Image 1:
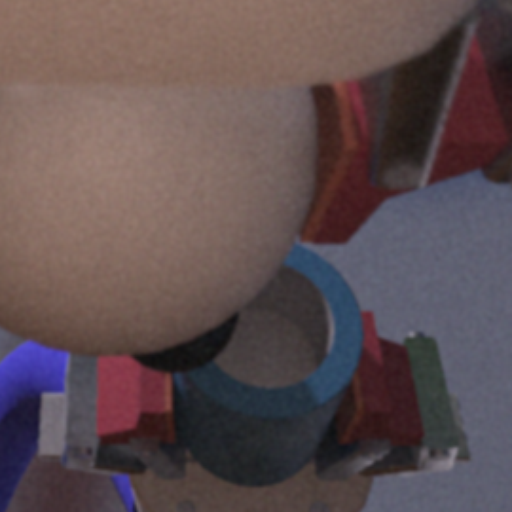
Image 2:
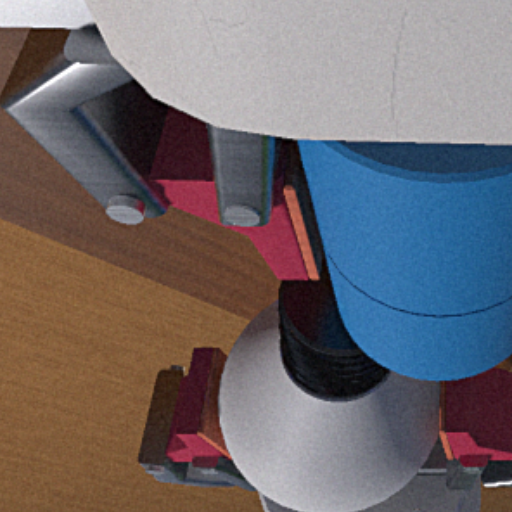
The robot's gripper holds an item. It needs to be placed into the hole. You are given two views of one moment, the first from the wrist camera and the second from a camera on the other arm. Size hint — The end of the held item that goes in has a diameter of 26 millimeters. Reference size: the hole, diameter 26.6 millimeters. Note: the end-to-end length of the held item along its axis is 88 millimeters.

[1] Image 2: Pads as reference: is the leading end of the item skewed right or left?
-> Right
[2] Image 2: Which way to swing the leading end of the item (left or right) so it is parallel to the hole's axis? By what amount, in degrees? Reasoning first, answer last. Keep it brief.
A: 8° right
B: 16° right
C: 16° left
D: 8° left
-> Leading end at (345, 291)
50 mm back along its center line: (336, 382)
If it were straight, that would be at (365, 380)
The difference has a component of 29.0 px left
At about 4.08 px/mm, that's 29.0 / 4.08 = 7.1 mm
Its tail end leans asin(7.1 / 50) = 8° that way, so its leading end points right
So: D
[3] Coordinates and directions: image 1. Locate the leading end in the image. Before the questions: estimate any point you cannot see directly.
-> (175, 312)
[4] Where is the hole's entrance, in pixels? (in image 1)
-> (264, 320)
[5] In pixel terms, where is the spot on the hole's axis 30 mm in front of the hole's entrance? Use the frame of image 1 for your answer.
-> (277, 253)
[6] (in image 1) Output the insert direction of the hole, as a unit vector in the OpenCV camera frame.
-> [0.10, 0.57, 0.82]
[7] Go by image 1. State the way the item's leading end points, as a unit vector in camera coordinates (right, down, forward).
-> [0.24, 0.57, 0.79]
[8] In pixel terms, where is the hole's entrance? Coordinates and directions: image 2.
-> (438, 282)
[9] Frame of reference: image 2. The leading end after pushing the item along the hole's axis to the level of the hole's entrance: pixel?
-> (343, 282)
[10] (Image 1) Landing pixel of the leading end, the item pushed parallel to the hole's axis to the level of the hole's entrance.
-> (175, 320)
